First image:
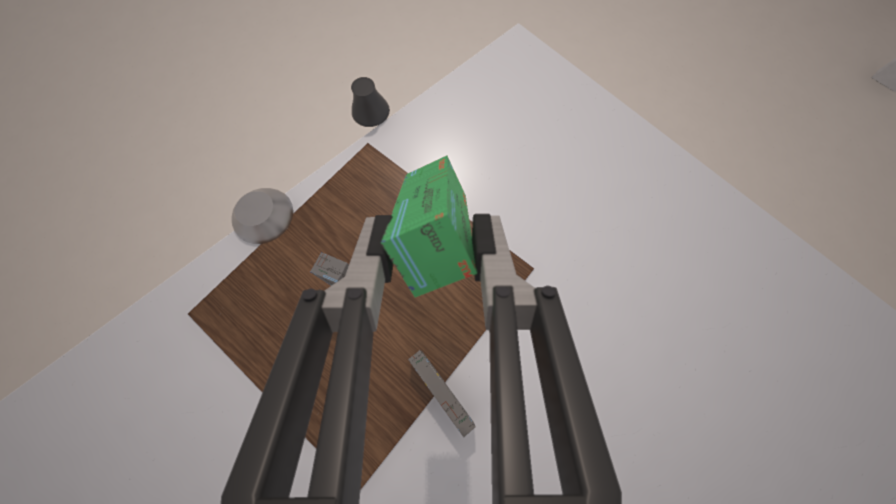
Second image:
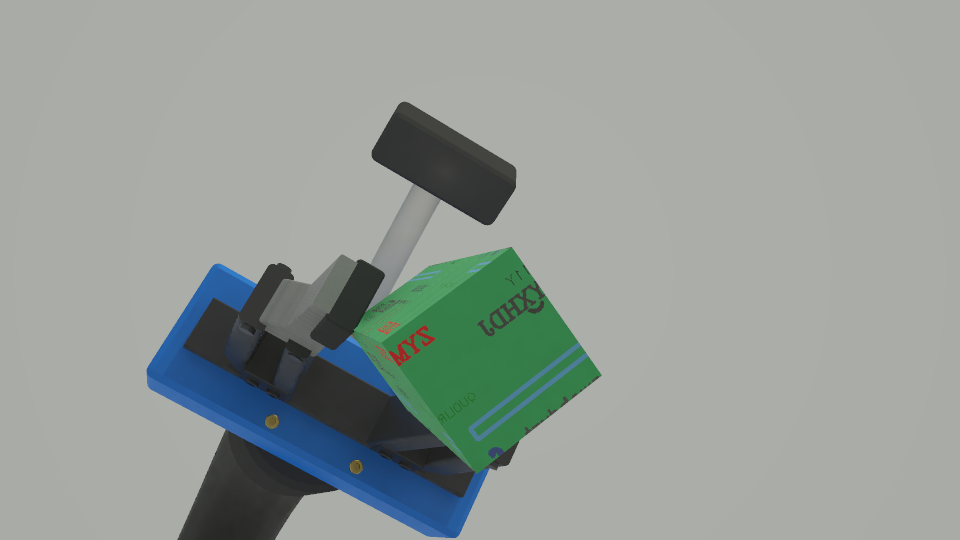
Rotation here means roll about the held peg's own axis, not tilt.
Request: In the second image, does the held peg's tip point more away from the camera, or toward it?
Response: Toward
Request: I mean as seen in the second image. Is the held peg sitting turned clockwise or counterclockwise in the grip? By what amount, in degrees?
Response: Clockwise, 24 degrees
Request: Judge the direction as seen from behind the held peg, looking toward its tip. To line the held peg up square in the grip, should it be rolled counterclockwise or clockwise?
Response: Clockwise
